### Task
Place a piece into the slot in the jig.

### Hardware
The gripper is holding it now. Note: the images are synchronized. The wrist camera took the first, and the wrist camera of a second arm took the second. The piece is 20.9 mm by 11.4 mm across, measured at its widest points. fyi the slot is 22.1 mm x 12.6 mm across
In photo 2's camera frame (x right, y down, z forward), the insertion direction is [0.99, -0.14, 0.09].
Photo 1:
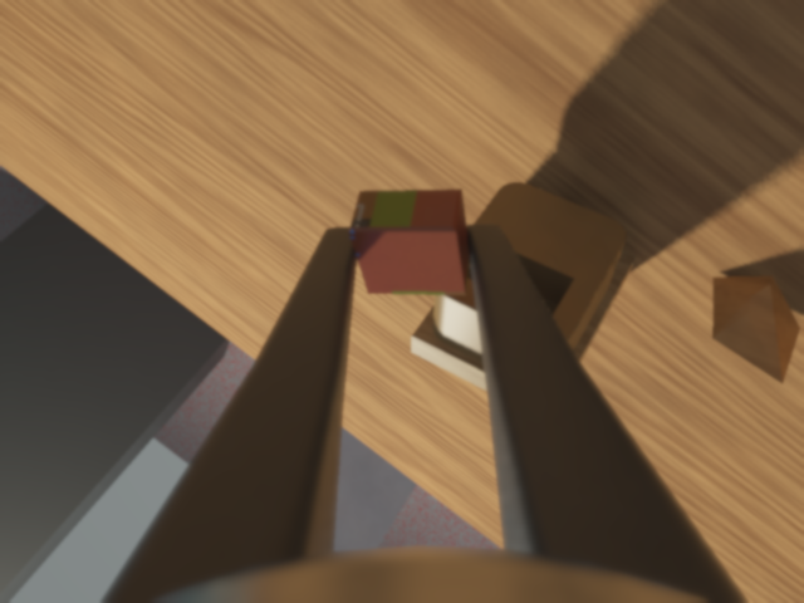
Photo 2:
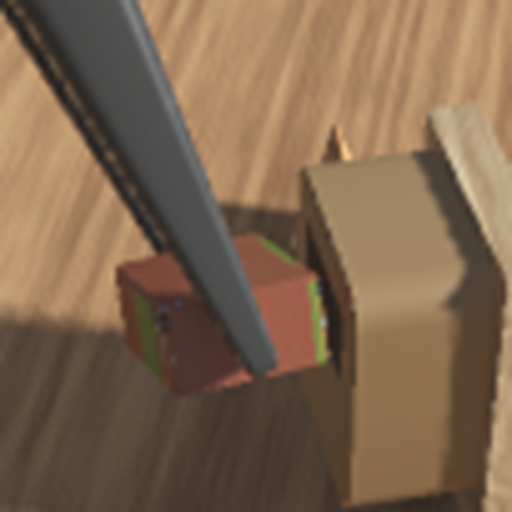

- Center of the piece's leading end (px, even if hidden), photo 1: (420, 275)
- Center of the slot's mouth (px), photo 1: (518, 277)
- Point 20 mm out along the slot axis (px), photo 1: (531, 218)
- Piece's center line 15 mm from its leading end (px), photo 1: (409, 227)
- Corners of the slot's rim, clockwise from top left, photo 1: (488, 240), (574, 278), (551, 317), (463, 276)
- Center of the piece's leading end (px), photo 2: (294, 294)
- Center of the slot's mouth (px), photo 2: (323, 299)
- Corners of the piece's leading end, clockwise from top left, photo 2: (262, 237), (318, 276), (327, 354), (271, 310)
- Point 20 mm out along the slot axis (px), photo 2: (182, 320)
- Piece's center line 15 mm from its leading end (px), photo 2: (182, 320)
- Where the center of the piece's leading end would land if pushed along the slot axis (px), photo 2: (355, 285)
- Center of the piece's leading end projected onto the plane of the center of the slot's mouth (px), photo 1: (419, 297)
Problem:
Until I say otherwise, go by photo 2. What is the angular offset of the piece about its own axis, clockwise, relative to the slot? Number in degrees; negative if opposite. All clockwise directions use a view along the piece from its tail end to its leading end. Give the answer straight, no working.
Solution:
-23
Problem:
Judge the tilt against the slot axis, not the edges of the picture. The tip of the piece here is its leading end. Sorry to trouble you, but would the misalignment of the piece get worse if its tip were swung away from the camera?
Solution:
Yes
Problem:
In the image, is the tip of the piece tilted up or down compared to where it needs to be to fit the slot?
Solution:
up
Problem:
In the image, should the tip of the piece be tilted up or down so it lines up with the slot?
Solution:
down
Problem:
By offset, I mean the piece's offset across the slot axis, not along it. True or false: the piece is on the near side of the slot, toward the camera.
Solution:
True
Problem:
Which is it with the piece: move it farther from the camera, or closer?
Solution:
Move it farther from the camera, 23.5 mm.
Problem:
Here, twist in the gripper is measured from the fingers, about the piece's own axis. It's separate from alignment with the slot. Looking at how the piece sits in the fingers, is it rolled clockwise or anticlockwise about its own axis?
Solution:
Clockwise
